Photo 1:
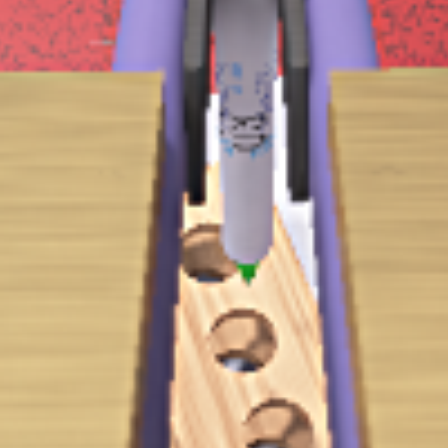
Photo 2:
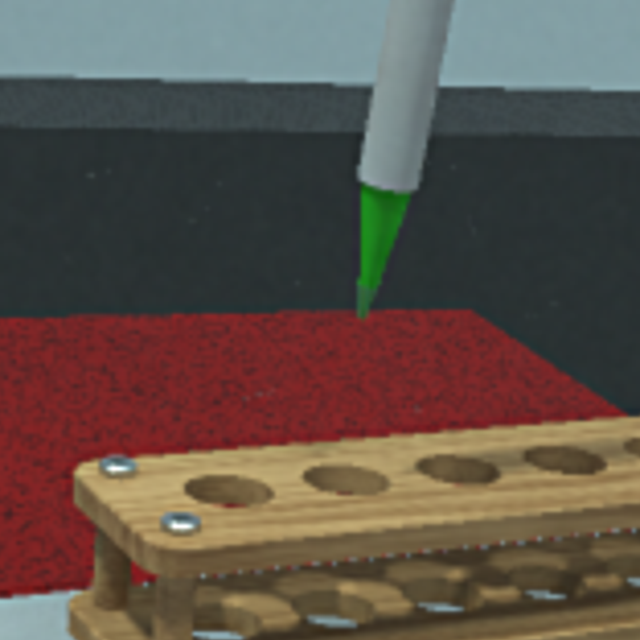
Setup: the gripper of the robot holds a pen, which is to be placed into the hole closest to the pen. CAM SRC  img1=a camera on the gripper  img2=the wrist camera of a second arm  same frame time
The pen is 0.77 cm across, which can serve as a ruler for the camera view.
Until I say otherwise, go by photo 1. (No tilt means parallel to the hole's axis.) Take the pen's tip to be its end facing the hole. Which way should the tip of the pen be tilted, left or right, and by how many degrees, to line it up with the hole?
Left, 3 degrees
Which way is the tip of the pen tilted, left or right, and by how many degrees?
Right, 3 degrees
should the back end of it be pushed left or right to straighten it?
right
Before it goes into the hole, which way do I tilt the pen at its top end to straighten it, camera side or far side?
Far side
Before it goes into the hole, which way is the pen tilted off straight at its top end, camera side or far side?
Camera side
